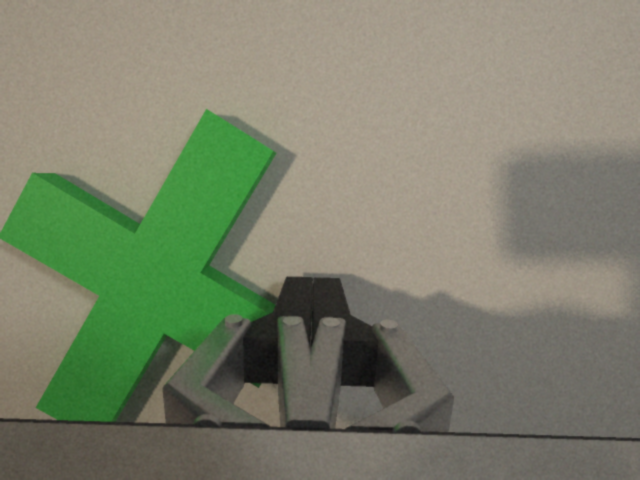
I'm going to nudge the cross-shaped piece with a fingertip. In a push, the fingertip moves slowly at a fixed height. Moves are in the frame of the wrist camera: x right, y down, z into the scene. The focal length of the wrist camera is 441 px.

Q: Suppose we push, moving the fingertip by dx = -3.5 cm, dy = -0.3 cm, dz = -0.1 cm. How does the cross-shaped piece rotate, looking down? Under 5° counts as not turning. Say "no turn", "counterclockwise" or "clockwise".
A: clockwise

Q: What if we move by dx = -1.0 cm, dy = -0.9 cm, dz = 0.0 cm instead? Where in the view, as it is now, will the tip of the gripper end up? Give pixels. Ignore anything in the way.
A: [283, 268]
